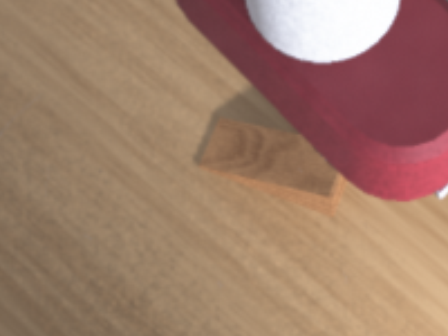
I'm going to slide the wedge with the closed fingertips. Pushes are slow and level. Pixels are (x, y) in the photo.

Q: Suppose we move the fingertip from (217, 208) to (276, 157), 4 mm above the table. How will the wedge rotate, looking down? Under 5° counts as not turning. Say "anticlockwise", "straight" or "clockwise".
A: clockwise
